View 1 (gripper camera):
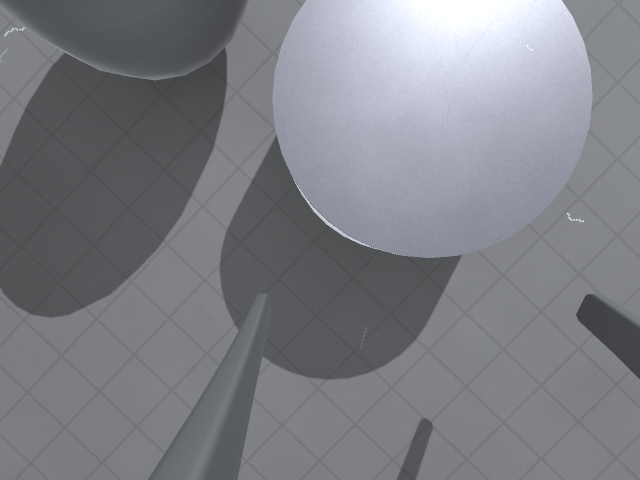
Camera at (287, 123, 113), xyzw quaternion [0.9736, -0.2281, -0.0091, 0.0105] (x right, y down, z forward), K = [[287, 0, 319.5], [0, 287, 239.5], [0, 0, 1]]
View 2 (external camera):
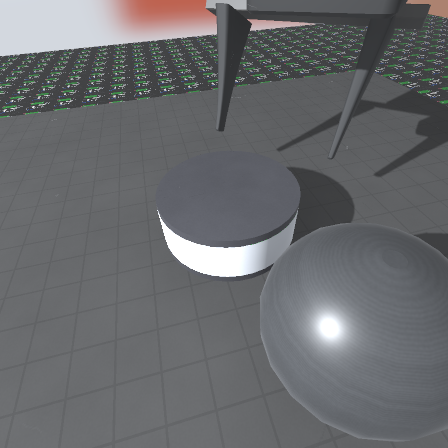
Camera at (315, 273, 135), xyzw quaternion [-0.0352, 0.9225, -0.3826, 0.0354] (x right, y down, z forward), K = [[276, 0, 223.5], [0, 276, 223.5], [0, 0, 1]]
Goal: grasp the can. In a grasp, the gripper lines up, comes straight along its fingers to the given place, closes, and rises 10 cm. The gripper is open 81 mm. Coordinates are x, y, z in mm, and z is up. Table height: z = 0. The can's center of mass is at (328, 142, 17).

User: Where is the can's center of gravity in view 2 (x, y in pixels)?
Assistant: (228, 209)
